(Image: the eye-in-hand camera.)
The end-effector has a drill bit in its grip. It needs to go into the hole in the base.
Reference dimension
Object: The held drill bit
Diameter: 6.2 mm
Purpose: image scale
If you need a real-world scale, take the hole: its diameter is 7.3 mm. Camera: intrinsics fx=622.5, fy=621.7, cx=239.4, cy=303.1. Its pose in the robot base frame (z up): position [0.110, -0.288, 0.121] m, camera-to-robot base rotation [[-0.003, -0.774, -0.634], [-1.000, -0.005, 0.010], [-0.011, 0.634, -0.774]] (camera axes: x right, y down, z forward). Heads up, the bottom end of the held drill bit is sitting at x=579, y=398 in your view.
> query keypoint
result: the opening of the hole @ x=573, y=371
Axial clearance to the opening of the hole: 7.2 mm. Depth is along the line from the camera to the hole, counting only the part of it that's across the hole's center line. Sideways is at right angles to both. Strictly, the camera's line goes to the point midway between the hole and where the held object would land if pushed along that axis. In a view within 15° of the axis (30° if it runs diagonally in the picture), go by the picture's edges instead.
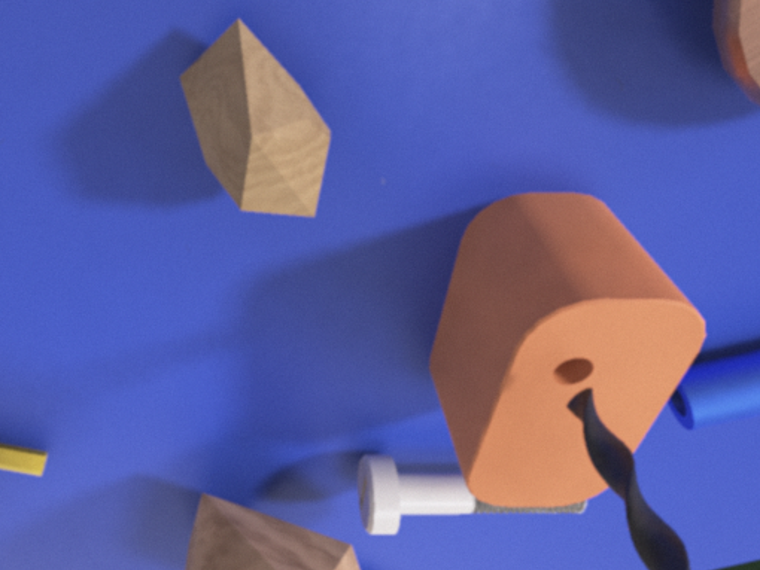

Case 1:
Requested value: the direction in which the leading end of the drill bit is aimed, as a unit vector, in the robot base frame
[0.03, 0.01, -1.00]

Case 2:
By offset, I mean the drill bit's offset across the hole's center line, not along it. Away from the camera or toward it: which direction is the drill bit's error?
Toward the camera.

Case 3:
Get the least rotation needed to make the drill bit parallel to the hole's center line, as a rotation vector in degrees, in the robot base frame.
[-1, 2, 0]

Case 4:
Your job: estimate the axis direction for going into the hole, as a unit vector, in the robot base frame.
[0.00, 0.00, -1.00]

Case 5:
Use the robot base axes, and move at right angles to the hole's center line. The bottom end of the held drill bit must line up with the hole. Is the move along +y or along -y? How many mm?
-y, 2 mm
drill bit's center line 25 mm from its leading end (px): x=648, y=527
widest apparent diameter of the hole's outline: 42 px
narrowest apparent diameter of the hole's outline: 25 px
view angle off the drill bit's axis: 55.2°
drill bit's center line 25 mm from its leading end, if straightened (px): x=649, y=524
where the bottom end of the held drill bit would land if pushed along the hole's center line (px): x=563, y=369
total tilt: 1.7°
